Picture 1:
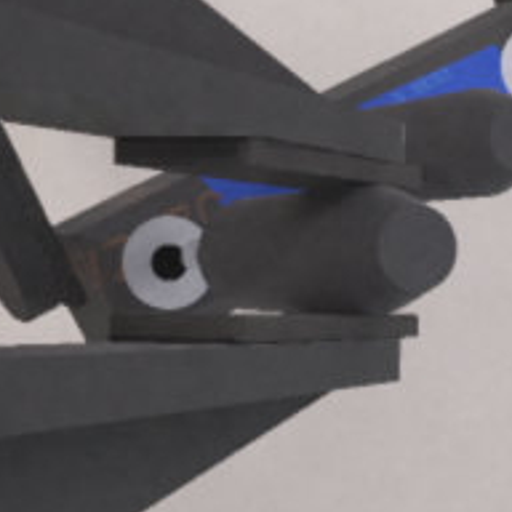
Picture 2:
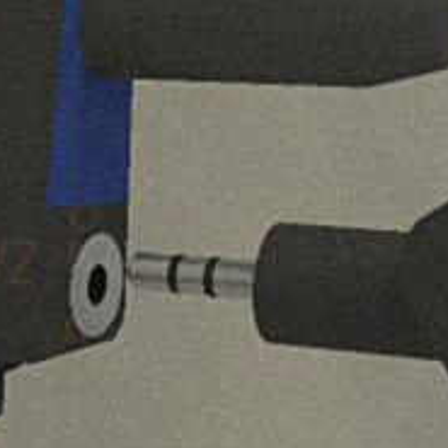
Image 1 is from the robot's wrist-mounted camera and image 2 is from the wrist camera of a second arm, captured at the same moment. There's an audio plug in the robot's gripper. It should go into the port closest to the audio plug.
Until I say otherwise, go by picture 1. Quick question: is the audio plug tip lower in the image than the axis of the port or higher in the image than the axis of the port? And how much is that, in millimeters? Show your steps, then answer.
Leading end at [197, 256], port at [169, 262]
Gap along the axis ≈ 3.6 mm
Pushed straight in, it lands at [184, 256]
Its miss has a component of 5.4 px up in the image
Scale that way ≈ 10.04 px/mm
Offset = 5.4 / 10.04 = 0.5 mm
So: 0.5 mm higher
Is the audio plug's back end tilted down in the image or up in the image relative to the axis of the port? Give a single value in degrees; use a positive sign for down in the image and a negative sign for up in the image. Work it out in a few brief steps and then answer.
Leading end at [197, 256]
30 mm back along its center line: [327, 251]
If it were straight, that would be at [327, 250]
The difference has a component of 1.2 px down in the image
At about 11.78 px/mm, that's 1.2 / 11.78 = 0.1 mm
Its back end leans asin(0.1 / 30) = 0° that way
So: 0
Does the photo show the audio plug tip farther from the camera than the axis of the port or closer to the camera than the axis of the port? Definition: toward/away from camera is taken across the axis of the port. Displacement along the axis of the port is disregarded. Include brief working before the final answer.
Picture 1: leading end at [197, 256], port at [169, 262]
Picture 2: leading end at [134, 269], port at [97, 284]
Let g be the gap along the axis, d the offset away from picture 1's camera, and s the offset downward in picture 1
s ≈ -0.5 mm
In picture 1 it looks 2.7 mm out along the axis: 0.34 g + 0.94 d = 2.7
In picture 2 it looks 3.1 mm out along the axis: 0.87 g + 0.13 d + 0.47 s = 3.1
Solving: g = 3.6 mm, d = 1.6 mm
So: farther
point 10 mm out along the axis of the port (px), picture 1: [206, 261]
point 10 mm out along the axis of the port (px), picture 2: [196, 293]
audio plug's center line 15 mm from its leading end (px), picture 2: [287, 283]
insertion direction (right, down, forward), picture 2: [-0.93, -0.02, 0.36]
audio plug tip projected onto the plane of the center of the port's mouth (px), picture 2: [98, 266]
